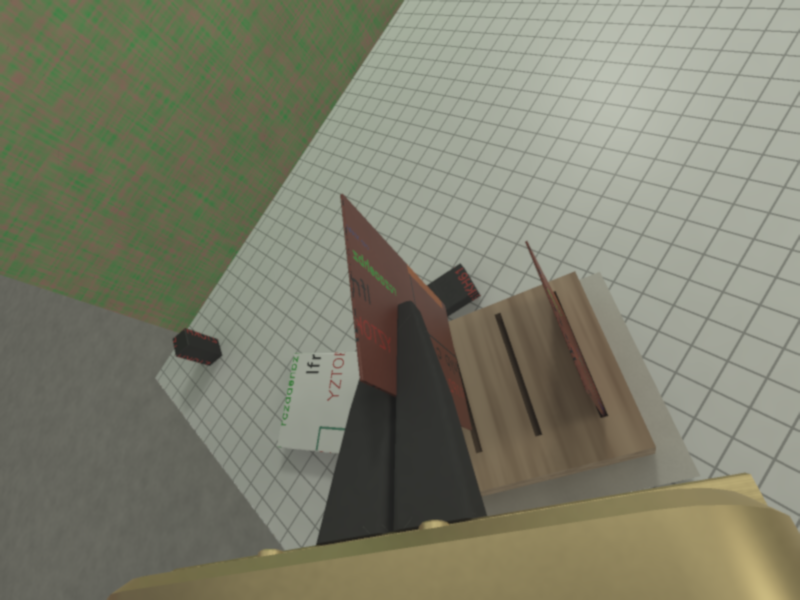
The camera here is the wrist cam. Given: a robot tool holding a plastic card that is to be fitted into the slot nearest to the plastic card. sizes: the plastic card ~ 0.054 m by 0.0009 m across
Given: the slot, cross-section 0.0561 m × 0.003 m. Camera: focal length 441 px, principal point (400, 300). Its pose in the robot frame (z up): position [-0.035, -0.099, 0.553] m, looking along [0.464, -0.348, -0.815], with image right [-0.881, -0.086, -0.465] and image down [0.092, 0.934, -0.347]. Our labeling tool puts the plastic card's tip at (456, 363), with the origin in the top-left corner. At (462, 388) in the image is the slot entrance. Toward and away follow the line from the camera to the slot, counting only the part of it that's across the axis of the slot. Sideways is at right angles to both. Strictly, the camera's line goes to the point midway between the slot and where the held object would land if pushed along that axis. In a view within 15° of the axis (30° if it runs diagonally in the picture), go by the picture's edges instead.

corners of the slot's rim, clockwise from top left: (444, 334), (449, 332), (482, 451), (476, 453)
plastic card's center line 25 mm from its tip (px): (435, 346)
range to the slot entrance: 20.5 cm
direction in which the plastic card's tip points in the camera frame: [0.41, 0.37, 0.83]
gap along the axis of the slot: 22 mm
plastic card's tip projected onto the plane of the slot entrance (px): (473, 374)
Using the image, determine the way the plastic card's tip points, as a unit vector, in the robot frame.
[0.05, 0.02, -1.00]
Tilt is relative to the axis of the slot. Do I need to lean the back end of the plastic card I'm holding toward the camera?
No.
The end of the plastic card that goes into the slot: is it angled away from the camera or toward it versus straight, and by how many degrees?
Away from the camera, 2°
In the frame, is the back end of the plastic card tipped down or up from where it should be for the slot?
up
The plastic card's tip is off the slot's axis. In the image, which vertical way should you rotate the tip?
Up
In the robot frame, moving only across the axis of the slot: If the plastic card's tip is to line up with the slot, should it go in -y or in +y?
+y
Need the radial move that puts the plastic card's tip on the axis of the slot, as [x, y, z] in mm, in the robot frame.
[5.4, 6.4, 0.0]
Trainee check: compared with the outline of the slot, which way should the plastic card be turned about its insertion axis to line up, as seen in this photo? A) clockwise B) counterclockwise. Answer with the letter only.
B
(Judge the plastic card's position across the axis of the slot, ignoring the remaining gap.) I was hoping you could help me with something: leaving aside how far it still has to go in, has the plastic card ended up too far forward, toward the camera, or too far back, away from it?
forward
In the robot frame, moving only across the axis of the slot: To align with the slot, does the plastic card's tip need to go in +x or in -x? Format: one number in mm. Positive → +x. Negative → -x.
+5
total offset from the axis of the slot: 8 mm
